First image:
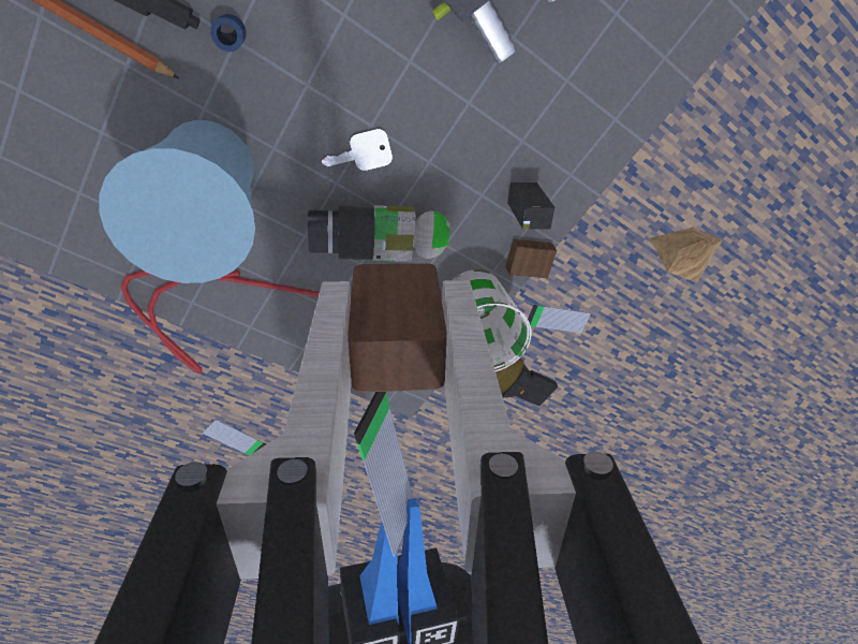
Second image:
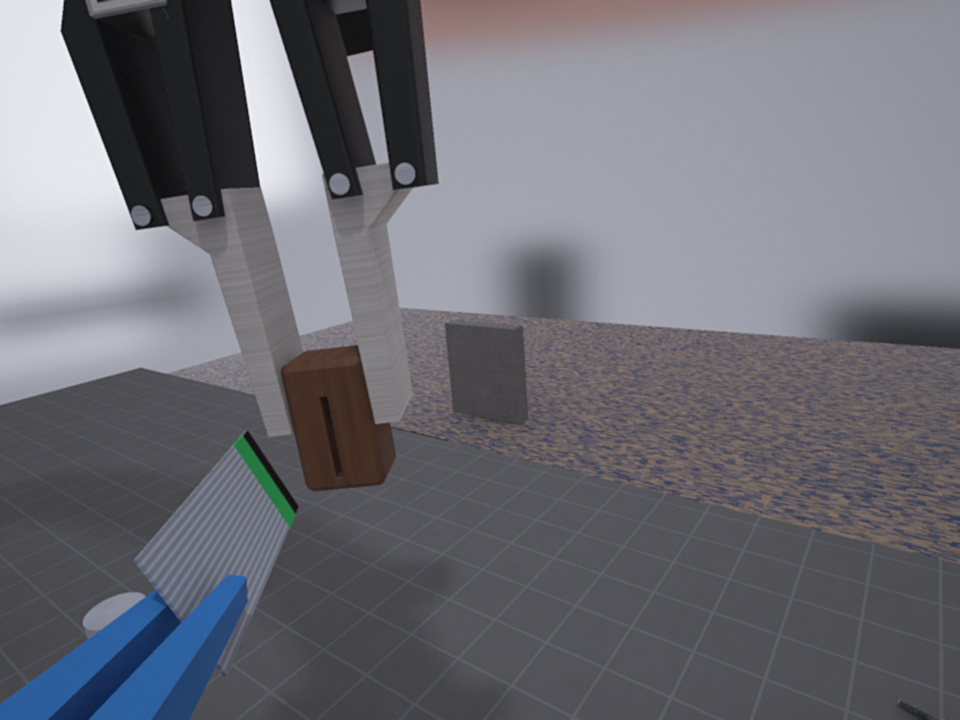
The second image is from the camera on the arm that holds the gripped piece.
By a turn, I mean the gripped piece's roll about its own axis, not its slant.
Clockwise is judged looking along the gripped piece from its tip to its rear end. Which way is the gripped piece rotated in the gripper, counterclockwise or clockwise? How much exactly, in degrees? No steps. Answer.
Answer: 31.8 degrees clockwise
